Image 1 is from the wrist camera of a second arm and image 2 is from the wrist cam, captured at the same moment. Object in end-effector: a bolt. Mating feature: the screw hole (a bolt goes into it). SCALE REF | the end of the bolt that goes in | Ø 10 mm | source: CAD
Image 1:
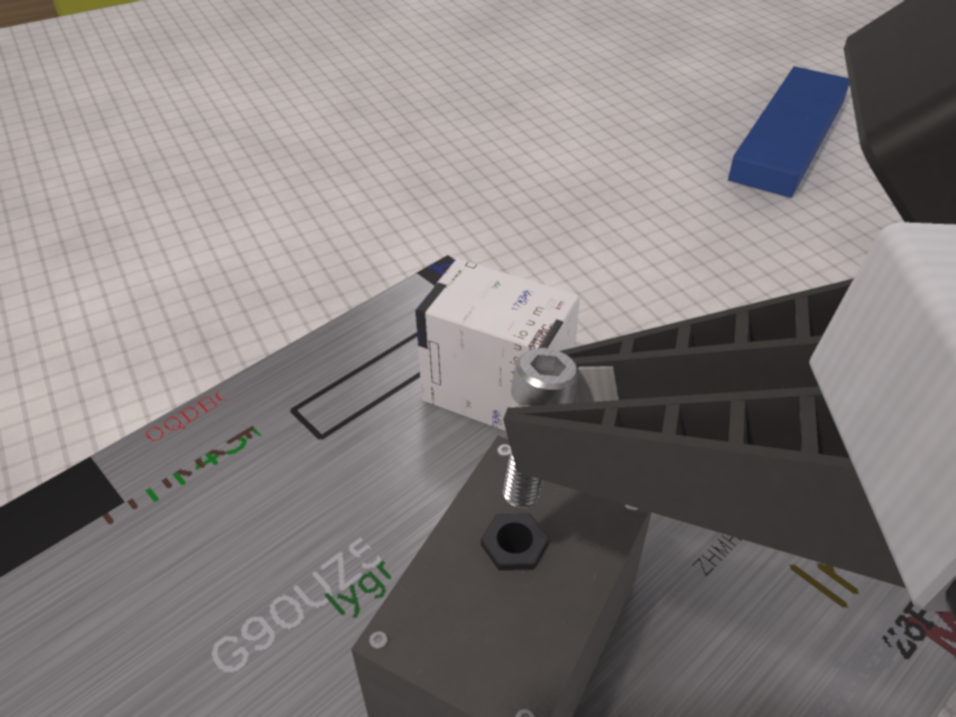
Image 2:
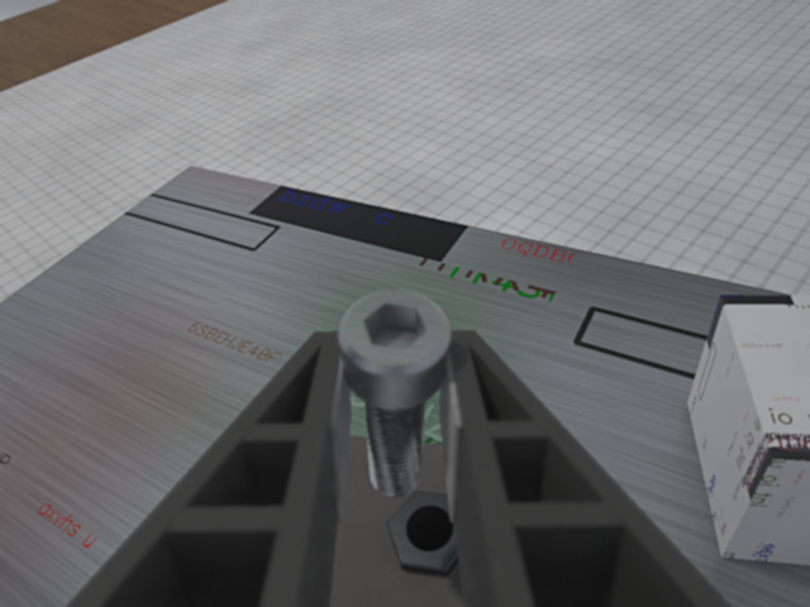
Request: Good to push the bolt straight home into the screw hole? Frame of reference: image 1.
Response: No. Tilt the bolt's back end 7 degrees left and 7 degrees towards the camera, pivoting on its bottom. Move the bolt 1 mm left and 4 mm away from the camera. Then push it straight in.
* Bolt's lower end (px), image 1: [520, 495]
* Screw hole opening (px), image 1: [514, 537]
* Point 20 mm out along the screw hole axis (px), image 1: [516, 498]
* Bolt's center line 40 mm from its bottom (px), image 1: [544, 382]
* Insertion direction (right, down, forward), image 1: [0.01, 0.71, 0.70]
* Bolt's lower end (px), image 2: [395, 475]
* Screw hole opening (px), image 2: [429, 527]
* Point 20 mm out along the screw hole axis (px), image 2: [418, 482]
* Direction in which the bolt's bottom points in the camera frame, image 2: [-0.01, 0.67, 0.74]
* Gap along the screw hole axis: 27 mm
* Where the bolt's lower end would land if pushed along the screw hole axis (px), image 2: [414, 537]
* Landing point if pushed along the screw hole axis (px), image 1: [518, 549]

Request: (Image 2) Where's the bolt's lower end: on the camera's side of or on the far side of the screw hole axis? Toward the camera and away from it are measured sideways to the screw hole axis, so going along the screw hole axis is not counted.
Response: Camera's side

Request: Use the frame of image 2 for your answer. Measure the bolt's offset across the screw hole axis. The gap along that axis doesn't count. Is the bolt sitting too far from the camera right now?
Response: No
